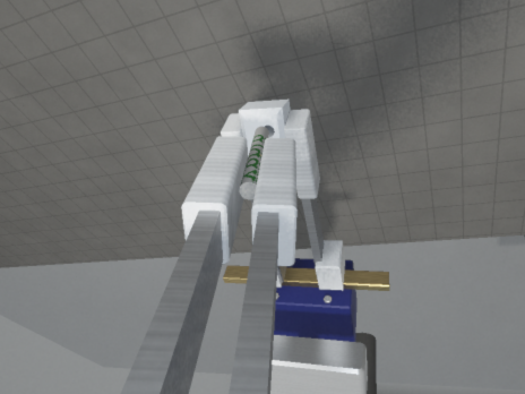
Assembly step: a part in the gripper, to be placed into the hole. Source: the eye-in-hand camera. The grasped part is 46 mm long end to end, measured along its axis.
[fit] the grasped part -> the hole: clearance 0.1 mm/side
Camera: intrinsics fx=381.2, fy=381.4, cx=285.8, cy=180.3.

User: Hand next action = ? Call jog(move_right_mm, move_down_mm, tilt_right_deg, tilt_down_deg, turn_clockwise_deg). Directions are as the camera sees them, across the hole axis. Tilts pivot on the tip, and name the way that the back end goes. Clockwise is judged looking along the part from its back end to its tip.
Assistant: jog(-3.5, 7.0, -11, 0, 0)
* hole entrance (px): [268, 131]
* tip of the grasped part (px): [261, 133]
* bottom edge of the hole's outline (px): [268, 137]
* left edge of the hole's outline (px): [262, 130]
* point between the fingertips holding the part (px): [256, 161]
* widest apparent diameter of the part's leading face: 14 px
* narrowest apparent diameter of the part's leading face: 13 px
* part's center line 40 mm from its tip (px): [251, 181]
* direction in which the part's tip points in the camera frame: [0.02, -0.45, 0.89]
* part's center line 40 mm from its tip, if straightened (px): [224, 178]
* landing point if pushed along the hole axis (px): [276, 116]
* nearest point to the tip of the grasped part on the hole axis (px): [253, 149]
